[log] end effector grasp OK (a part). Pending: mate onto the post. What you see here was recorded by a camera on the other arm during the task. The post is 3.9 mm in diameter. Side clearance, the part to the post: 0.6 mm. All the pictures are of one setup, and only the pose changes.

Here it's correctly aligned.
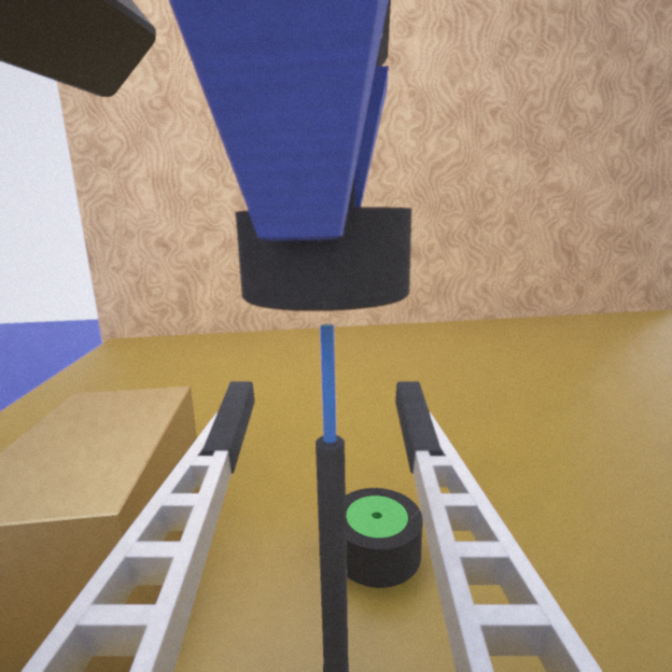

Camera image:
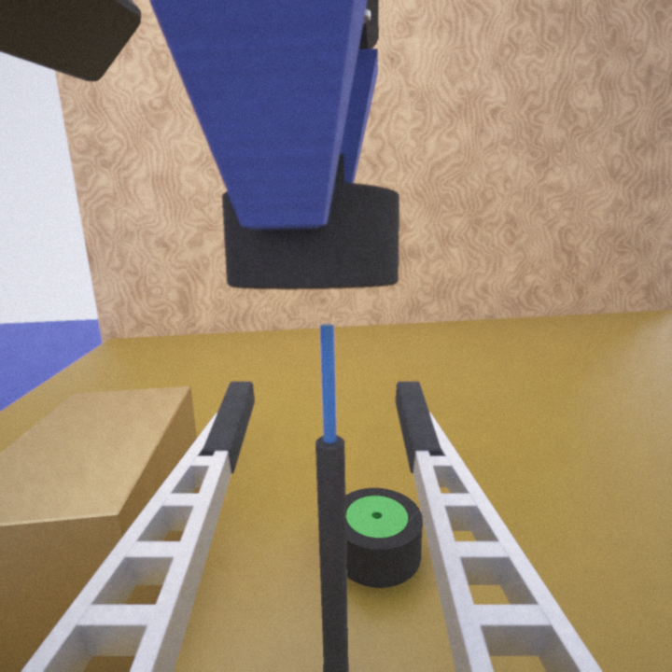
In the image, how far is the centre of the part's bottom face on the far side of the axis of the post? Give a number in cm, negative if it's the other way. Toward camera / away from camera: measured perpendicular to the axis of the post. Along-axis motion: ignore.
-0.1

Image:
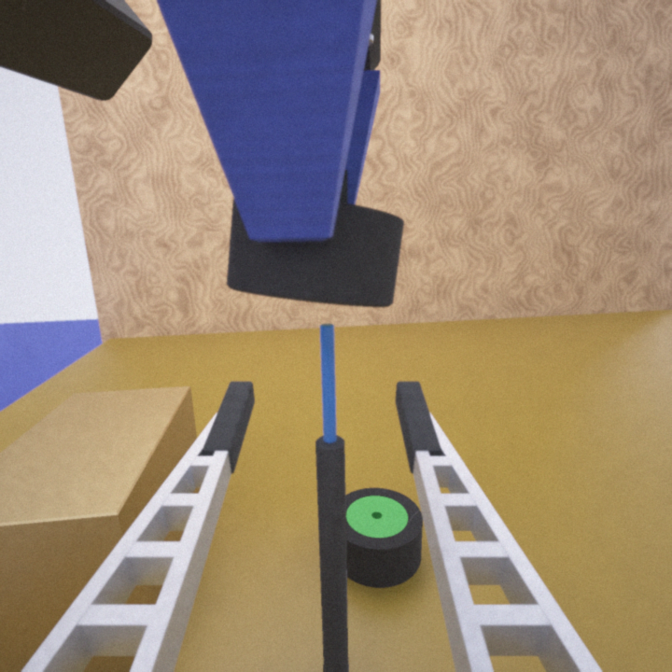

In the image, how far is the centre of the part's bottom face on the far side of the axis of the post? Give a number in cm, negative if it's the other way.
0.0

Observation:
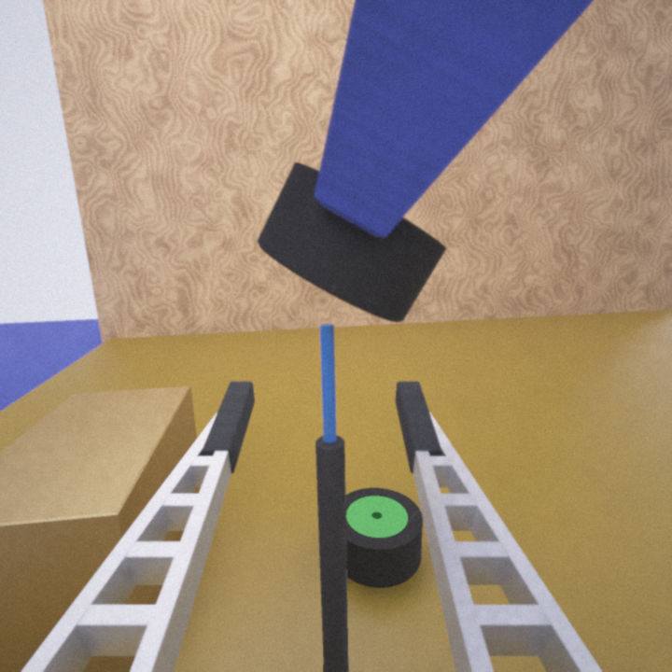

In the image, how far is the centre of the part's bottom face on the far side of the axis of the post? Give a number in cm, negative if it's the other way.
0.2

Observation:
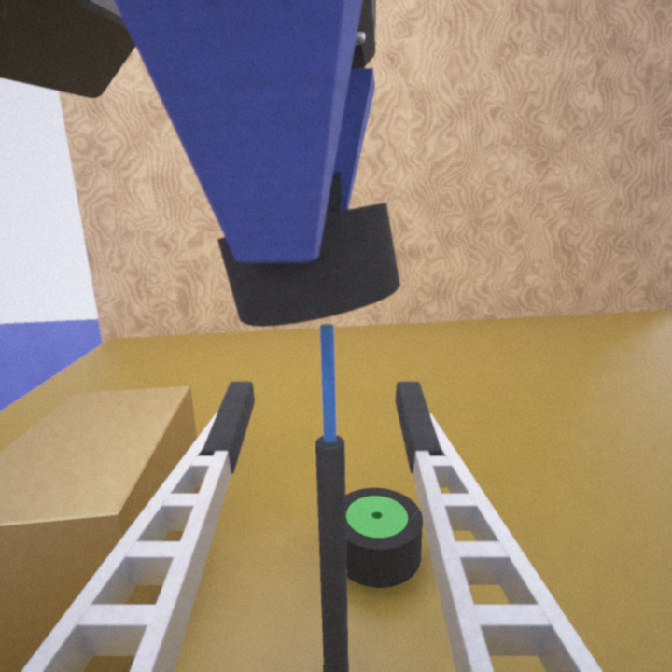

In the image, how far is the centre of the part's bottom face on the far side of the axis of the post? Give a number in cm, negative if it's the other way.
0.1

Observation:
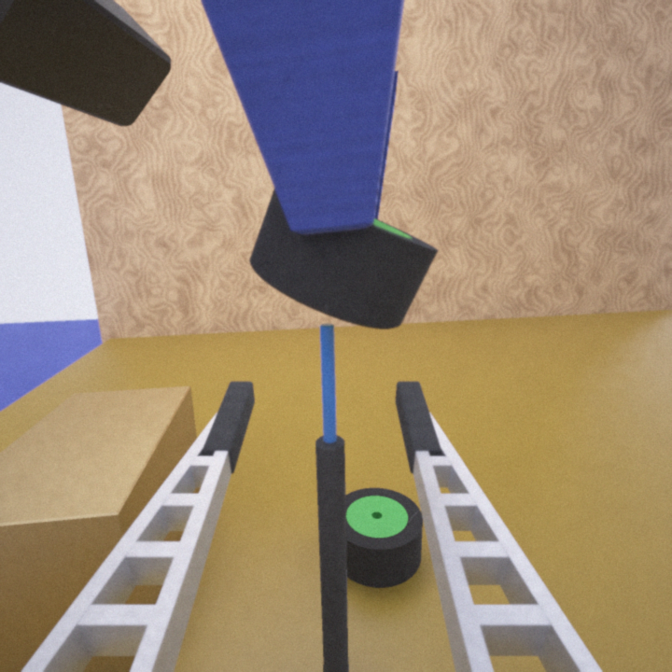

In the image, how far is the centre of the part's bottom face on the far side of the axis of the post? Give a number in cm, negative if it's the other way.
0.2

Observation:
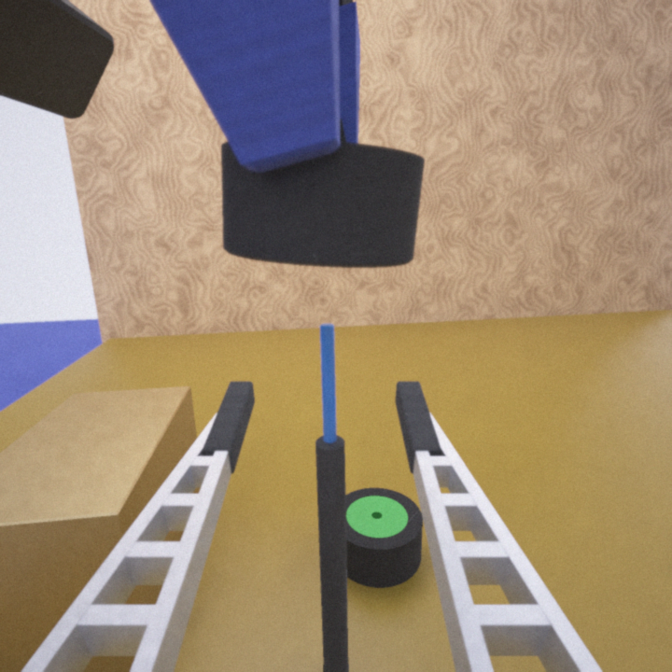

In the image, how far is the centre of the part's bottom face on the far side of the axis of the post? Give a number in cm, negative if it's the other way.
-1.0

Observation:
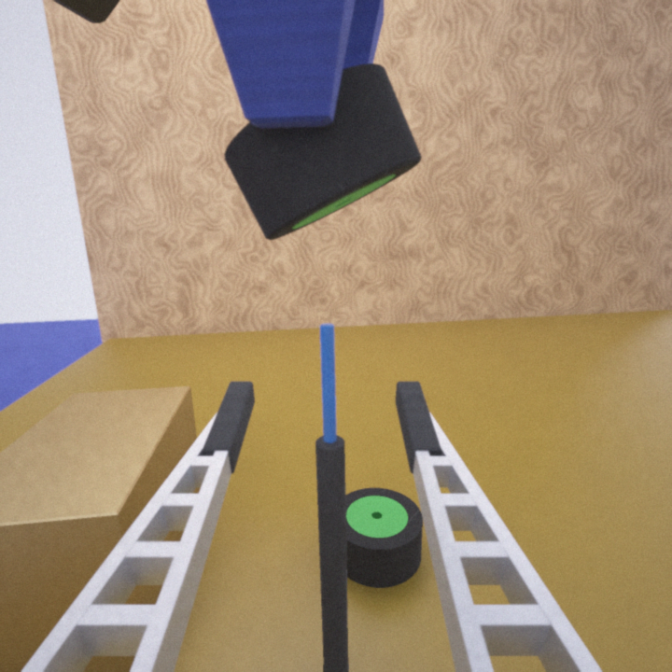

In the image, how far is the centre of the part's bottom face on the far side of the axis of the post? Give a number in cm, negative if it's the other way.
0.2
